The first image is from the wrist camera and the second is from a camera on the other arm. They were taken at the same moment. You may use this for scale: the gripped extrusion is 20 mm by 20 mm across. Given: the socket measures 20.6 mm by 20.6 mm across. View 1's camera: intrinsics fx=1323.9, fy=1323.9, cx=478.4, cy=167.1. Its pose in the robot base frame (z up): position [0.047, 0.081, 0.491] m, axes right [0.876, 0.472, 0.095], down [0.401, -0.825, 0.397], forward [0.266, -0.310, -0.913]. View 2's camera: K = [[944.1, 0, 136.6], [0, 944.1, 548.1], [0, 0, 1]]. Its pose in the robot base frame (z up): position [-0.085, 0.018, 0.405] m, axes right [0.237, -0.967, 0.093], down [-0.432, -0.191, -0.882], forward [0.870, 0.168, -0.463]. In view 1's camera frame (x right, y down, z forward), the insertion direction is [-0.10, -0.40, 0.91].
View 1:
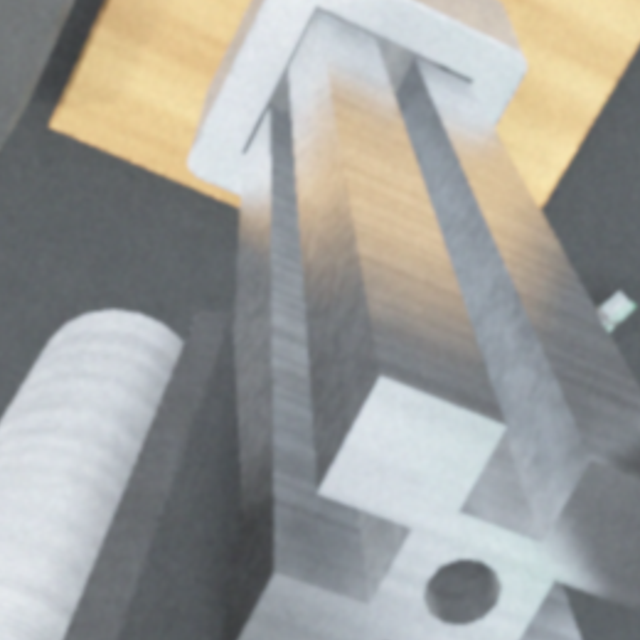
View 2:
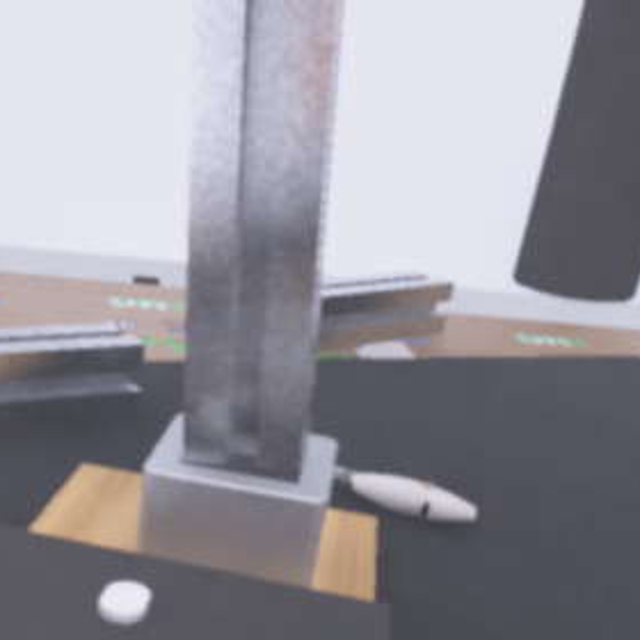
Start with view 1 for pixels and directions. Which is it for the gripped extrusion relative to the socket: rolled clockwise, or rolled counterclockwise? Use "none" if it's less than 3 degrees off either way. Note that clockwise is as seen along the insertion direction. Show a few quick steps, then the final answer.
Across its leading end, its midline runs from [279, 86] to [431, 155]
Matched to the socket, that would run from [279, 86] to [431, 155]
So it's rolled about 0°
Answer: none
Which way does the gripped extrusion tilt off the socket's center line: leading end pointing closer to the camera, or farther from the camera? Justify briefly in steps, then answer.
Leading end at [356, 121]
50 mm back along its center line: [395, 294]
If it were straight, that would be at [363, 340]
The difference has a component of 43.0 px closer to the camera
At about 10.47 px/mm, that's 43.0 / 10.47 = 4.1 mm
Its tail end leans asin(4.1 / 50) = 5° that way, so its leading end points farther from the camera
Answer: farther
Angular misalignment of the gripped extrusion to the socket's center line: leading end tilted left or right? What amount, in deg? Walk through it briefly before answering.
Leading end at [356, 121]
50 mm back along its center line: [395, 294]
If it were straight, that would be at [363, 340]
The difference has a component of 33.6 px right
At about 12.04 px/mm, that's 33.6 / 12.04 = 2.8 mm
Its tail end leans asin(2.8 / 50) = 3° that way, so its leading end points left
Answer: left, 3 degrees
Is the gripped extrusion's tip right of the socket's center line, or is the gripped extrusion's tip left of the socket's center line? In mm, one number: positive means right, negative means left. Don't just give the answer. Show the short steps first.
Leading end at [356, 121], socket at [357, 116]
Gap along the axis ≈ 1.2 mm
Pushed straight in, it lands at [356, 118]
Its miss has a component of 0.7 px left
Scale that way ≈ 8.44 px/mm
Offset = 0.7 / 8.44 = 0.1 mm
Answer: -0.1
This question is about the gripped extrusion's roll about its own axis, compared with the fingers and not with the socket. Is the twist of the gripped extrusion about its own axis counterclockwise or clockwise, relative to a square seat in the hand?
clockwise
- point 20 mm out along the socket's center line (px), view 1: [359, 185]
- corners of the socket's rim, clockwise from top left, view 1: [316, 4], [474, 79], [395, 220], [241, 153]
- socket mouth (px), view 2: [246, 452]
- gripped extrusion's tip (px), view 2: [248, 446]
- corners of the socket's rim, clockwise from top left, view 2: [200, 424], [308, 443], [298, 484], [178, 462]
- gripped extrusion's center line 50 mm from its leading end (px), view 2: [265, 140]
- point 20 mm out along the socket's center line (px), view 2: [263, 342]
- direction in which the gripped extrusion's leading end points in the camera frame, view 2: [0.00, 0.90, 0.43]
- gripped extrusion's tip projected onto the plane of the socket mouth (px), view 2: [247, 452]
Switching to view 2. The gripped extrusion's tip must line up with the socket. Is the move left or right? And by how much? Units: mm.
left, 0.2 mm
